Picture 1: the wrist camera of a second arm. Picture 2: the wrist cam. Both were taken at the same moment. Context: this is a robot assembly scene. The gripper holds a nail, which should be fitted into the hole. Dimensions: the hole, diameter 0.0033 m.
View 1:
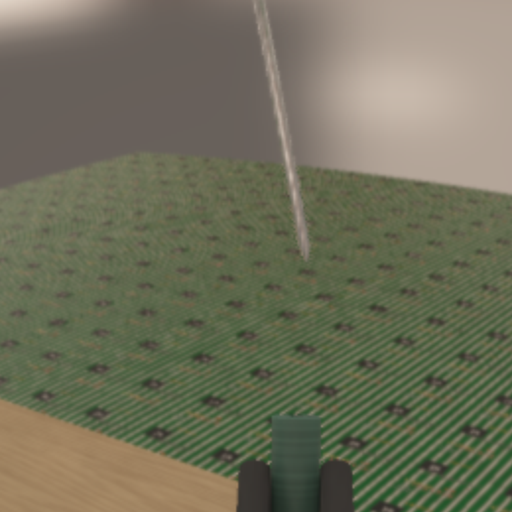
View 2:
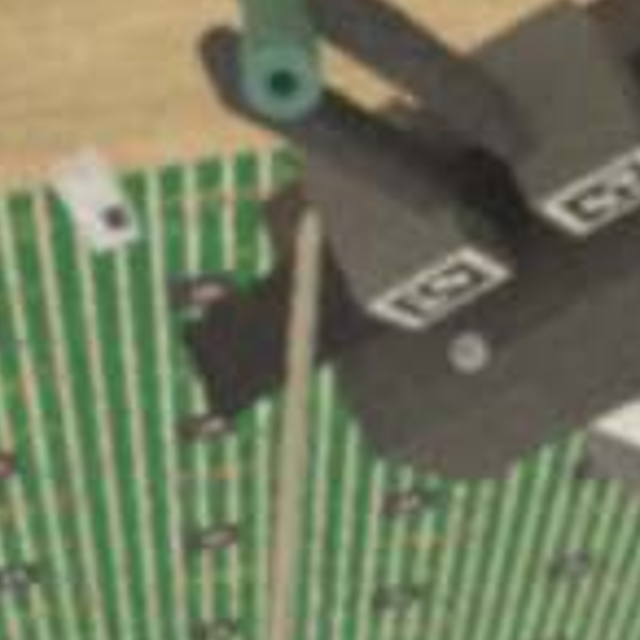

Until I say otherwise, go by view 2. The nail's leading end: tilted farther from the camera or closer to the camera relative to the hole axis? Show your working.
Leading end at x=311, y=209
30 mm back along its center line: x=294, y=457
If it were straight, that would be at x=324, y=401
The difference has a component of 59.5 px farther from the camera
At about 9.85 px/mm, that's 59.5 / 9.85 = 6.0 mm
Its tail end leans asin(6.0 / 30) = 12° that way, so its leading end points closer to the camera
=> closer
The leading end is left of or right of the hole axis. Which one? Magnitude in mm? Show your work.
Leading end at x=311, y=209, hole at x=283, y=84
Gap along the axis ≈ 24.9 mm
Pushed straight in, it lands at x=303, y=85
Its miss has a component of 19.9 px right
Scale that way ≈ 10.0 px/mm
Offset = 19.9 / 10.0 = 2.0 mm
=> right, 2.0 mm
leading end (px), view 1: x=307, y=263
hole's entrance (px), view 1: x=296, y=415
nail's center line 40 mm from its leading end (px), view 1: x=263, y=26
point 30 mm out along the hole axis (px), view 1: x=298, y=233
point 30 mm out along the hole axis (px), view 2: x=290, y=236
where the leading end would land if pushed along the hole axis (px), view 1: x=305, y=416
